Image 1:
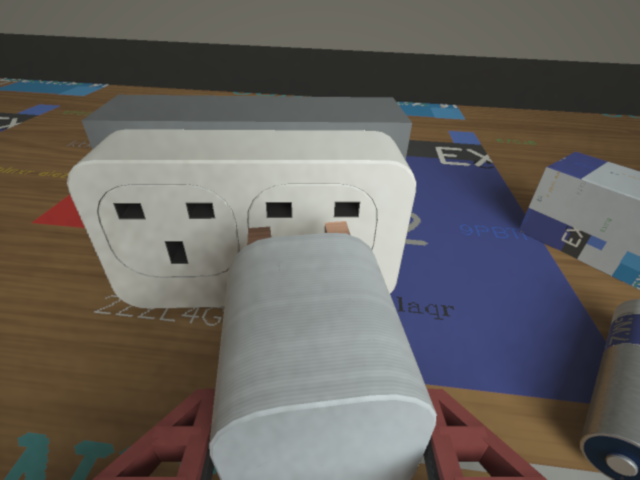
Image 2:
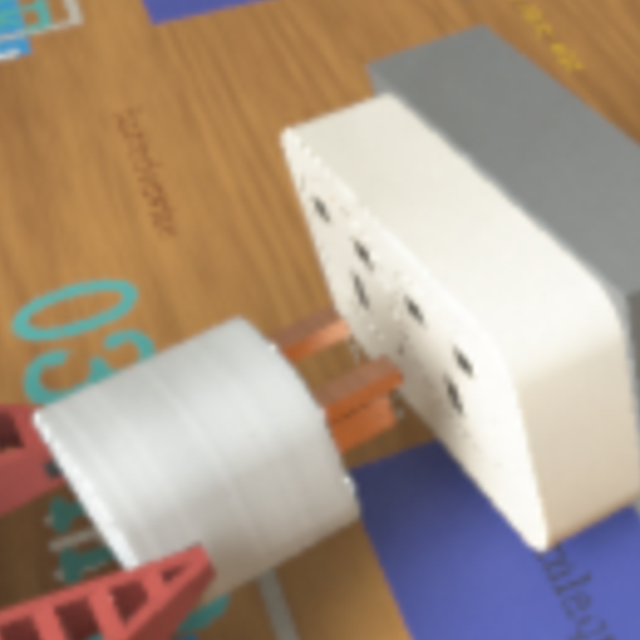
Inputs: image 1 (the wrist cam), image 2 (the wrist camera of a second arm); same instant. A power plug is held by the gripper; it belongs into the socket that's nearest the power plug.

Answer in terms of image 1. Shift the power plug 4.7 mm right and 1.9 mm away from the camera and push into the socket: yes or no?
No. Swing the power plug's tail end 4.2 deg left, pivoting on its leading end. Then make that move, and guide it straight in.

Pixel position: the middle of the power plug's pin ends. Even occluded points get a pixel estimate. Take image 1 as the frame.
[299, 254]

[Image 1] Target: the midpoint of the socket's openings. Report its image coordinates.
[312, 233]

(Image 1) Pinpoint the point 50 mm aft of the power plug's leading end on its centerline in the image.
[319, 413]

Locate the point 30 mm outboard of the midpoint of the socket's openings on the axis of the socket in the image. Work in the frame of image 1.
[317, 297]

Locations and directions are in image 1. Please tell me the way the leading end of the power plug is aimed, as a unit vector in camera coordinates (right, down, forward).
[-0.13, -0.60, 0.79]

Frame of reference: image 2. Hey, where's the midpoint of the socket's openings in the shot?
[447, 369]

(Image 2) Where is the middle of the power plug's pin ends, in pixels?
[379, 377]

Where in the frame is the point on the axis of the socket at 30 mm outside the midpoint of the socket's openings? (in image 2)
[315, 431]

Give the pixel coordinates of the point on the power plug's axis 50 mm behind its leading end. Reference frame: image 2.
[151, 496]

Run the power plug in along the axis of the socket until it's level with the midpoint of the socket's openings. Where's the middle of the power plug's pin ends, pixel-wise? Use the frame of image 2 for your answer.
[435, 352]

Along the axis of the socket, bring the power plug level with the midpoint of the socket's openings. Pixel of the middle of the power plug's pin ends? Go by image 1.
[298, 229]

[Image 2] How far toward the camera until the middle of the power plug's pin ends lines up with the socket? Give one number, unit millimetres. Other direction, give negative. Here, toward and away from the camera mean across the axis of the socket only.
2.5
